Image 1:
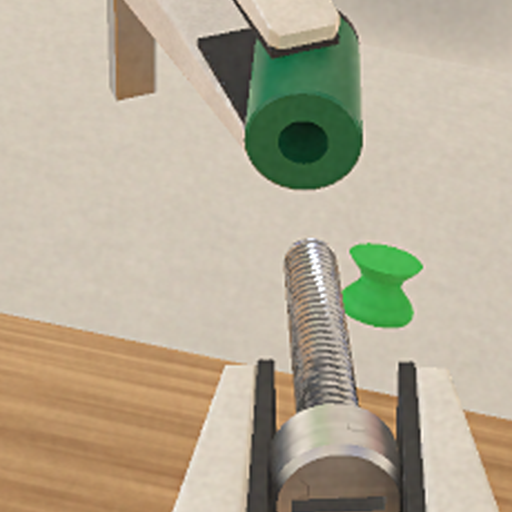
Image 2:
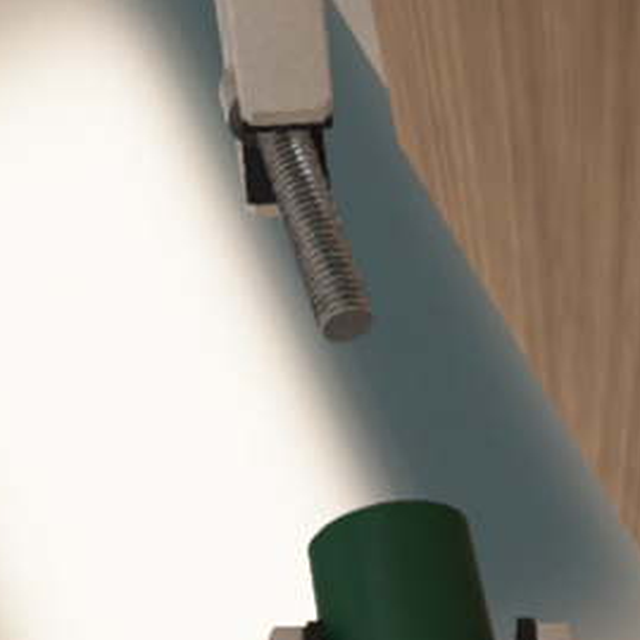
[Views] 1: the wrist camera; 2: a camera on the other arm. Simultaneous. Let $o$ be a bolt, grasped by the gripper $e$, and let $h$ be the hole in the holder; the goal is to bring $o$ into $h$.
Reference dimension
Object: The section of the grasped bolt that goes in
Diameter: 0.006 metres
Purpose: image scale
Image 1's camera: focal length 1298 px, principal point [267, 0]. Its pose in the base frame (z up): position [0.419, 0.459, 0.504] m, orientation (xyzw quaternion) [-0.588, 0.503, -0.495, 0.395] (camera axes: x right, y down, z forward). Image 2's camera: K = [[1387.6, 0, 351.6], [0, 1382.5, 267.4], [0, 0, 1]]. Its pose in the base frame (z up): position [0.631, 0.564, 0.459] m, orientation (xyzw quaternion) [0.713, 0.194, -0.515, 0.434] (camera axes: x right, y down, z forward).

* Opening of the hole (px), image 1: [303, 142]
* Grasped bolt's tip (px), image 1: [310, 260]
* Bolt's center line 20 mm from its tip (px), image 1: [322, 369]
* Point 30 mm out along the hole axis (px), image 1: [296, 292]
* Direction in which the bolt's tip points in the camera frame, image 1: [-0.03, -0.34, 0.94]
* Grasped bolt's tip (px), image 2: [347, 326]
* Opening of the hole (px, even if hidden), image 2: [387, 535]
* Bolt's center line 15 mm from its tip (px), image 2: [312, 221]
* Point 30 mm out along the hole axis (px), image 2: [338, 273]
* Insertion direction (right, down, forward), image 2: [0.16, 0.81, -0.57]
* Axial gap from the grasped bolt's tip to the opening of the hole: 24 mm
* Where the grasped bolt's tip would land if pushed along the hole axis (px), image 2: [387, 541]
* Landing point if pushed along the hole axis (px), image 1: [313, 143]
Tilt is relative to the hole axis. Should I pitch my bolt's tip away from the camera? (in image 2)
Yes.
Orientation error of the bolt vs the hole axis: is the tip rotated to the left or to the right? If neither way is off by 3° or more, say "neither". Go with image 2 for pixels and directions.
Right
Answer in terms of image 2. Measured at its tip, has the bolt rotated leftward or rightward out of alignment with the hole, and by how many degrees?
Rightward, 7°
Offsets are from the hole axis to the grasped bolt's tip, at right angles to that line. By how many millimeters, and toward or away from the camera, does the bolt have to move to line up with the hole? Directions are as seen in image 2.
1 mm toward the camera.
